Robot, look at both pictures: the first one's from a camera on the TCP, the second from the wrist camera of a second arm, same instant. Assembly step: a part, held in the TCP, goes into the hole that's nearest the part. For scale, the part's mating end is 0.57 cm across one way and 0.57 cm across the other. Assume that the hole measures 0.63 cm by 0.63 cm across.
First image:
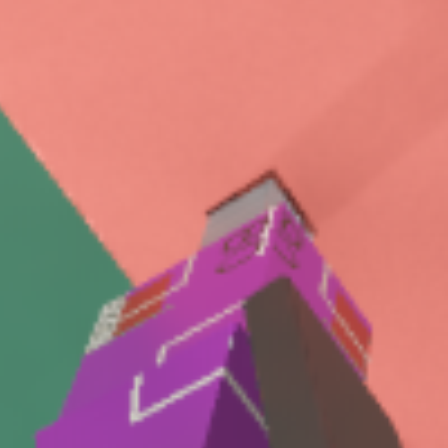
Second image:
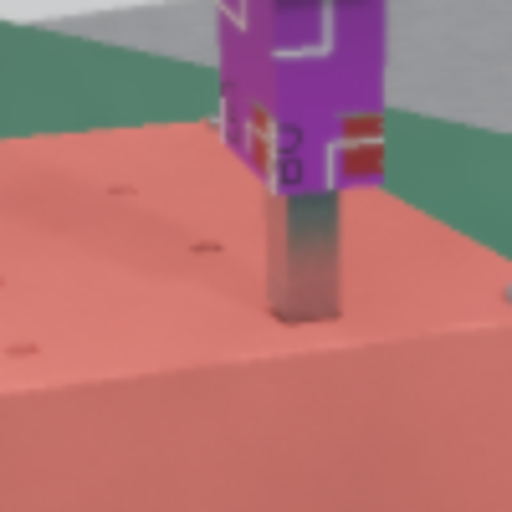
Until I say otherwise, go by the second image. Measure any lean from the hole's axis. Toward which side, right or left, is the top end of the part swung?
right
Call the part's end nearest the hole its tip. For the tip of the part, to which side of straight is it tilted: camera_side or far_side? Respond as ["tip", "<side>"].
["tip", "far_side"]
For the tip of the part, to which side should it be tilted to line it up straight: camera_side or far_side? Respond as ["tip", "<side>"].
["tip", "camera_side"]
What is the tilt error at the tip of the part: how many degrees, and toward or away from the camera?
8° away from the camera
